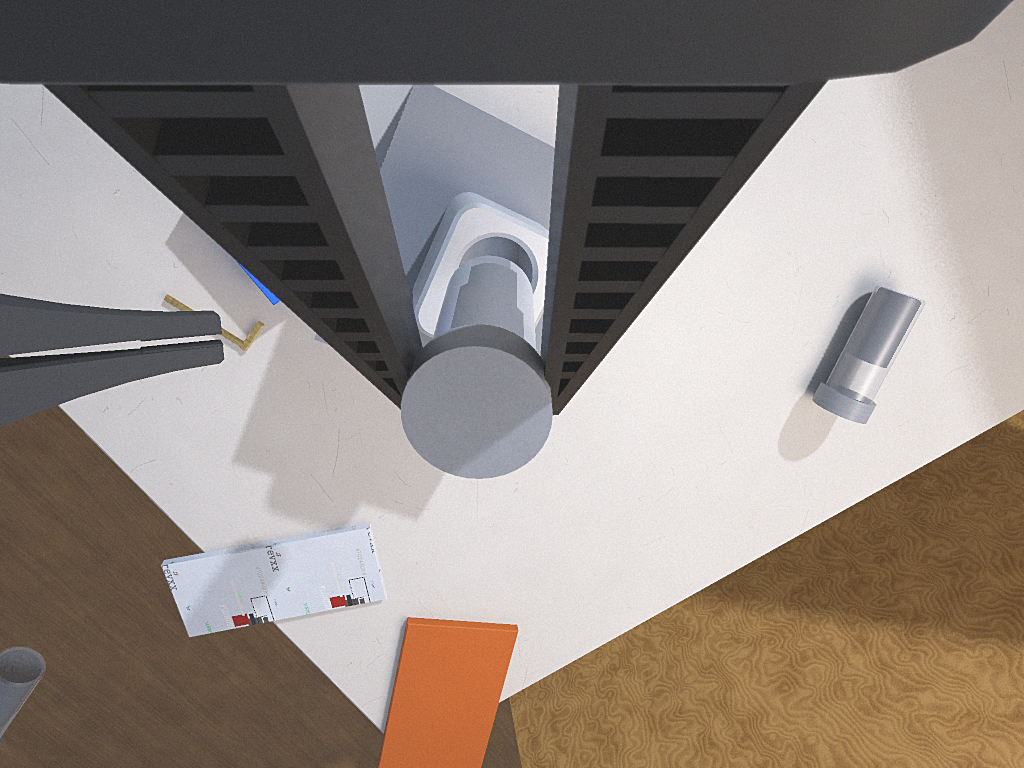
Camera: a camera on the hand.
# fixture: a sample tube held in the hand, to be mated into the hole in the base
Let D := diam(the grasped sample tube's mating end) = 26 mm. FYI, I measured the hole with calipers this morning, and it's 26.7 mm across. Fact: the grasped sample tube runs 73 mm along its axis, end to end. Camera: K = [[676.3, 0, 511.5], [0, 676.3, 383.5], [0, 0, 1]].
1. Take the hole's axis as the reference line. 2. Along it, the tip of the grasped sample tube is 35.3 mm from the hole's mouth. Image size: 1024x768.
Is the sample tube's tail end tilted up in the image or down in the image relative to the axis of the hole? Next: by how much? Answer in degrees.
5 deg down

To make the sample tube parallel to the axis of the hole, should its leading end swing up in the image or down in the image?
Down

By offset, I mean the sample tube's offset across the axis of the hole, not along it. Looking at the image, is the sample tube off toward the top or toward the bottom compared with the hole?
It's off toward the top of the image.

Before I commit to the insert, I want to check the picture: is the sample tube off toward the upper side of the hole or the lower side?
It's off toward the upper side in the picture.

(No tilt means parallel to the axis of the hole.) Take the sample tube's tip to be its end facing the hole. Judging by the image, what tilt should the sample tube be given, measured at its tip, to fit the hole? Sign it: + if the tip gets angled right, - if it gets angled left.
-9°

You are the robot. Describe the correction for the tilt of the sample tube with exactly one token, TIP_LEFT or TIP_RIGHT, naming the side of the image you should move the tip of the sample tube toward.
TIP_LEFT

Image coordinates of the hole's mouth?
[496, 275]

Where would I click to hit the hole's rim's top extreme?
[495, 237]

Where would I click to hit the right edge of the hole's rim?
[533, 274]

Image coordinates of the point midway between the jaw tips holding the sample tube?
[482, 389]

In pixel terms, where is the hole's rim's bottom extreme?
[496, 312]

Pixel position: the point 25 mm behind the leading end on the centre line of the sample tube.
[486, 328]

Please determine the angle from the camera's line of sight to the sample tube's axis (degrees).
20

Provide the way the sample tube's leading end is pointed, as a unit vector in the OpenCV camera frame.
[0.01, -0.45, 0.89]

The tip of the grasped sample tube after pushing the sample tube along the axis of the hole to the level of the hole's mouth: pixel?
[477, 271]

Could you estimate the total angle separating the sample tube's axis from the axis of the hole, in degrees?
10
